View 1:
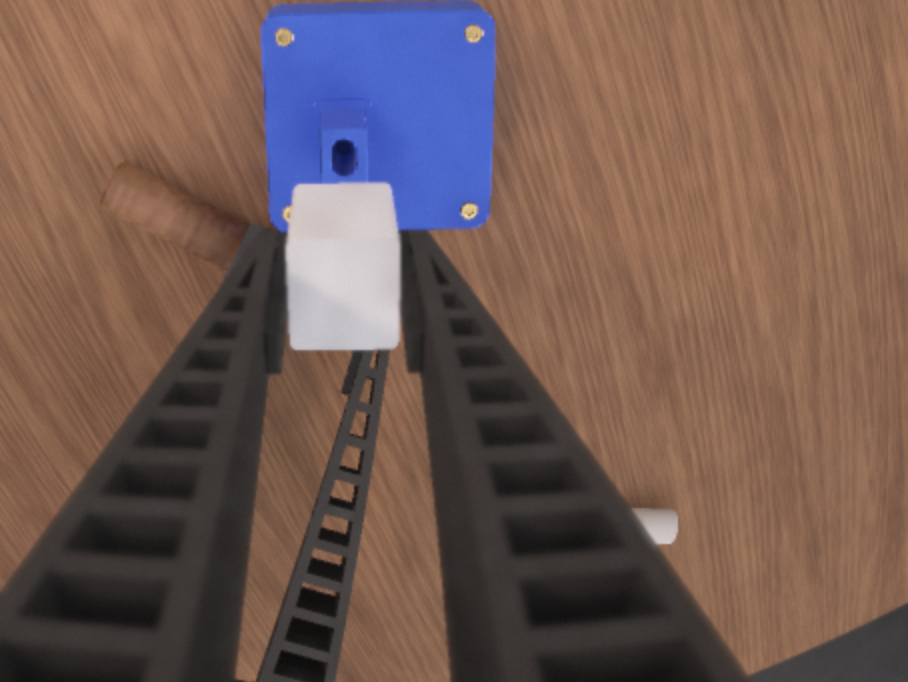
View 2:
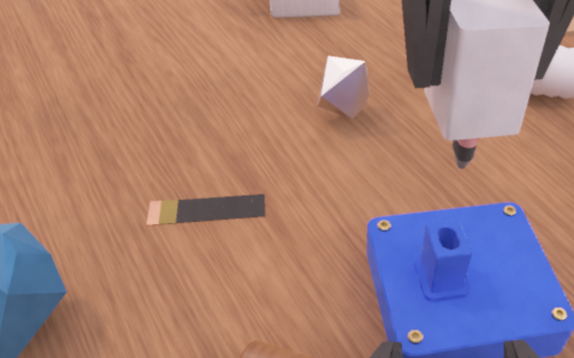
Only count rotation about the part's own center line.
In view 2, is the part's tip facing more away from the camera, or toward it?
away
